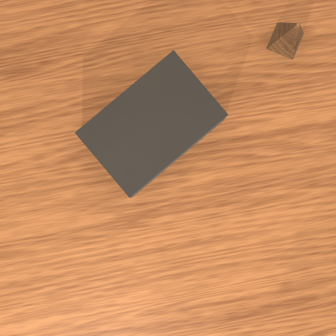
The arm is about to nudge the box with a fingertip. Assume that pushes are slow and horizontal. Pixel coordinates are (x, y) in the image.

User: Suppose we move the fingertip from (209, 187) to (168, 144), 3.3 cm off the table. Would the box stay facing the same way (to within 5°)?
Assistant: Yes
